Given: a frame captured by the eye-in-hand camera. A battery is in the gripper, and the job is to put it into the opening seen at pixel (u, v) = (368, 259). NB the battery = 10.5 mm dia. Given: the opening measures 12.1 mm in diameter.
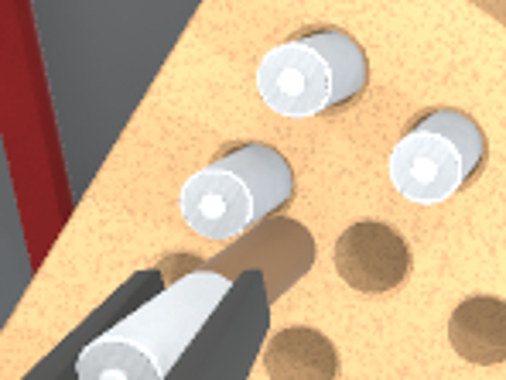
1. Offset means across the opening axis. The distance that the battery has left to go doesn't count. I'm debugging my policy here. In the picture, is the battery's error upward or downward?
Upward
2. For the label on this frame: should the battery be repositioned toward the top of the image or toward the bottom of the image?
Bottom
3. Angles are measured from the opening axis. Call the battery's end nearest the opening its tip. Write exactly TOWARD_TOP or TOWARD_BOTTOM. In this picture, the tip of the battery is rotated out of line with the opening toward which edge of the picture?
TOWARD_TOP
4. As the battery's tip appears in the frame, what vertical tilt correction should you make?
Tip tilted down
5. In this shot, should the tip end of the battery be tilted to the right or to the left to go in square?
It should be tilted to the left.
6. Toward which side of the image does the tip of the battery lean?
Right
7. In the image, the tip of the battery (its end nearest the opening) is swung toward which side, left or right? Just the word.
right
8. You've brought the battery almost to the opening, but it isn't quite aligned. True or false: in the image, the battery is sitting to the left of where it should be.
True
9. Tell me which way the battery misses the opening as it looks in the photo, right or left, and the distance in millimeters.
Left, 12.1 millimeters
